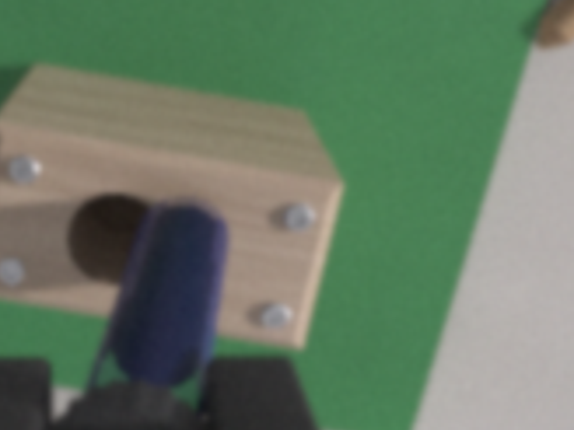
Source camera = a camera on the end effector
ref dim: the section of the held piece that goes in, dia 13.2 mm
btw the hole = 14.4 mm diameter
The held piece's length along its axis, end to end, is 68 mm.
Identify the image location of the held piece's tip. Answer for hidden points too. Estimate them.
(184, 236)
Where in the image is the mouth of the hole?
(114, 239)
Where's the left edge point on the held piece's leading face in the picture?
(144, 232)
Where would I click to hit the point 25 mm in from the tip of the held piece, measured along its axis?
(167, 305)
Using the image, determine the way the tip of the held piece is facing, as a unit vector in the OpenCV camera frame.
[0.13, -0.51, 0.85]
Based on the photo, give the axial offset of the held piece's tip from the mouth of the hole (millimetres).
2
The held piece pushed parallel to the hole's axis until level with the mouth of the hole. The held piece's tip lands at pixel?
(184, 232)
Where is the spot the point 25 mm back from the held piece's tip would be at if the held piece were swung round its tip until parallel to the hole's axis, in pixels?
(186, 292)
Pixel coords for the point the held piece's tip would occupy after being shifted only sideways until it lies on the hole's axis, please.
(114, 244)
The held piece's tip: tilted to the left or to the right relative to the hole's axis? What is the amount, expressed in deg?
5 deg right
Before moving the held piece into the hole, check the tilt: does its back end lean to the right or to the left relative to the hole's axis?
Left
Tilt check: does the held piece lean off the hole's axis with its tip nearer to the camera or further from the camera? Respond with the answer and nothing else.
Nearer
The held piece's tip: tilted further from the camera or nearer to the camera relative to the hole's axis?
Nearer
